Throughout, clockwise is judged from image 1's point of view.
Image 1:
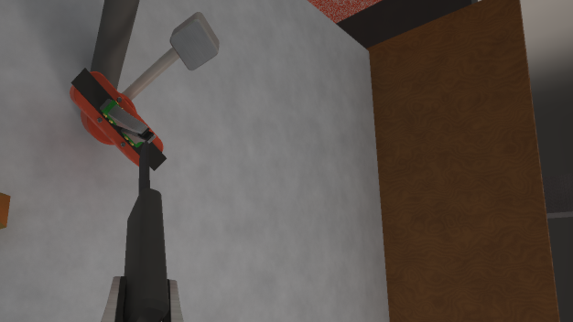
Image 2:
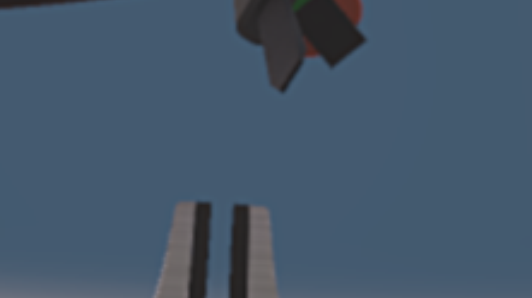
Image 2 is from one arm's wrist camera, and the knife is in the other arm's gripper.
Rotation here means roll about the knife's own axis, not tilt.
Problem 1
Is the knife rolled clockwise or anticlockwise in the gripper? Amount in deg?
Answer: clockwise, 19°
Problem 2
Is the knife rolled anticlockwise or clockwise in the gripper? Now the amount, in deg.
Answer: clockwise, 19°
